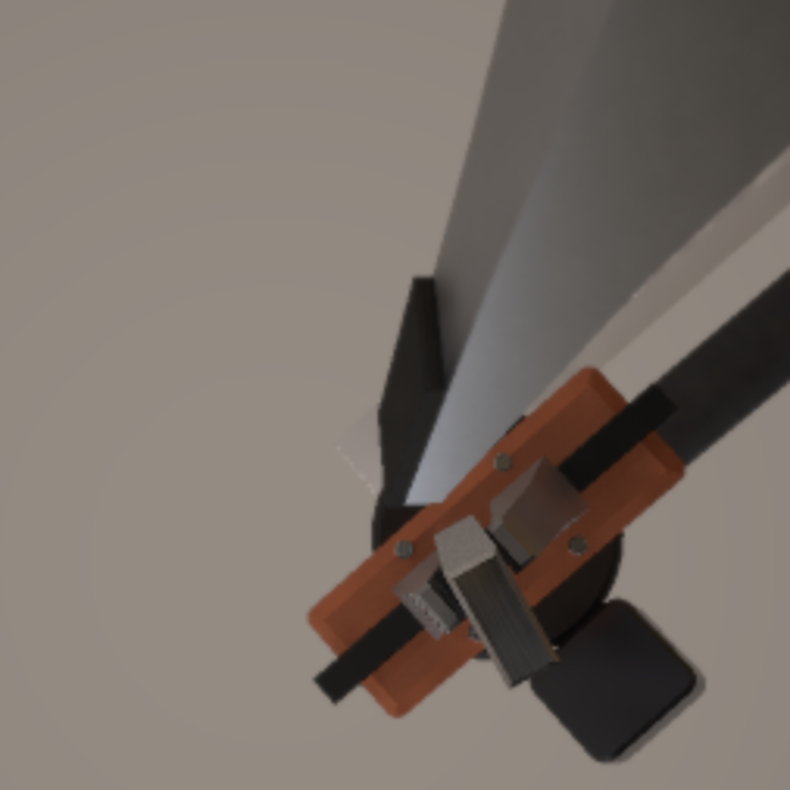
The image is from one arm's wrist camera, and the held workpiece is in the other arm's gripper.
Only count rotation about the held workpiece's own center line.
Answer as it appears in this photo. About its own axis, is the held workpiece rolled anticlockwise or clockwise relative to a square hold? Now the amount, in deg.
13° clockwise
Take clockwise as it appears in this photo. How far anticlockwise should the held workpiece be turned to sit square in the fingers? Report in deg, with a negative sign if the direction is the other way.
13
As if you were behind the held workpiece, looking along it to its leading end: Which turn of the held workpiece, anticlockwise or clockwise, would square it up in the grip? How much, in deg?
13° clockwise
